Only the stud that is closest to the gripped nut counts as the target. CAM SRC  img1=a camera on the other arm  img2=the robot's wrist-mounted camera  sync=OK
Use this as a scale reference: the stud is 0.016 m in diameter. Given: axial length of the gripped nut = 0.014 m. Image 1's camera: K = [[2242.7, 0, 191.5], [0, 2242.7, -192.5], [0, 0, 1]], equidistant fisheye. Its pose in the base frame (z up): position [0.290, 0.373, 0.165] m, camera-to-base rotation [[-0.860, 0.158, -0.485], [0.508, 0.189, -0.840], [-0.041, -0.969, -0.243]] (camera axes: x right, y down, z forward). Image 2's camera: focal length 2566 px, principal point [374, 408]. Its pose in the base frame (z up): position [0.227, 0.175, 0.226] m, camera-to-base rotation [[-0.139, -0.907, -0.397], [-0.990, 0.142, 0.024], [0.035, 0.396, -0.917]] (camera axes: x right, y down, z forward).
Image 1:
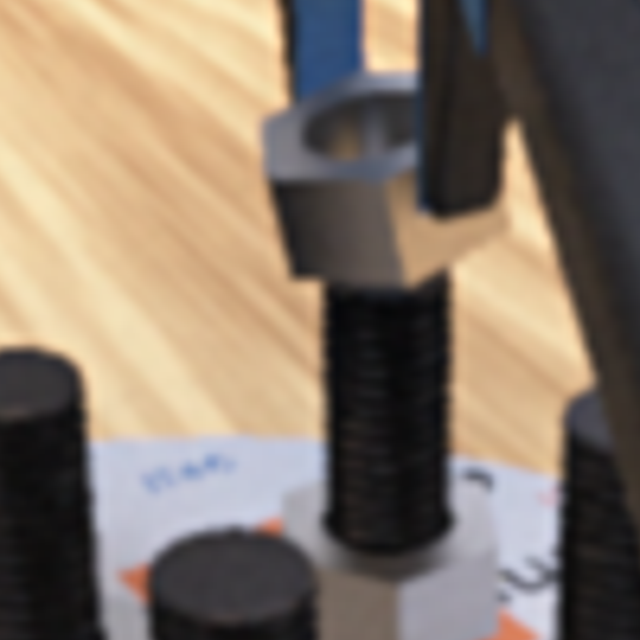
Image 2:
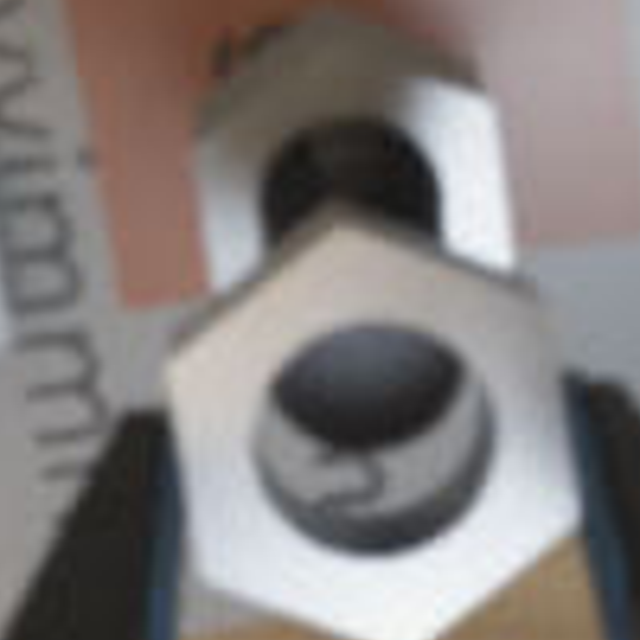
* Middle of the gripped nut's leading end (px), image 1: [395, 226]
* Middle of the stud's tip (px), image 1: [386, 263]
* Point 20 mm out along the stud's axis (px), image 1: [384, 103]
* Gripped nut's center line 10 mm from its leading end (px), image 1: [378, 150]
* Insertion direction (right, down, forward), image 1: [0.04, 0.97, 0.24]
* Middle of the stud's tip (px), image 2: [364, 363]
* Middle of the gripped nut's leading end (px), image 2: [364, 401]
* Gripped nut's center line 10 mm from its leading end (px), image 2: [371, 431]
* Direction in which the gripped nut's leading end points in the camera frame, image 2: [-0.06, -0.21, 0.98]
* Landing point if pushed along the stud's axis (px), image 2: [362, 377]
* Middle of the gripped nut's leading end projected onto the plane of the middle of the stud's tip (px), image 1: [395, 261]
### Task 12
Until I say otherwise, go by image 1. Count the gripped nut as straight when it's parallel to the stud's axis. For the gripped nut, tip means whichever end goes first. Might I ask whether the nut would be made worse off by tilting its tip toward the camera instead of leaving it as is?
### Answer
No
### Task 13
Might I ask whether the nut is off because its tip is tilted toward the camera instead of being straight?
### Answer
No
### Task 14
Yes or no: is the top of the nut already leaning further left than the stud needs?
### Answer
yes
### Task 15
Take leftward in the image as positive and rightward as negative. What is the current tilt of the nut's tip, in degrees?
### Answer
-11°
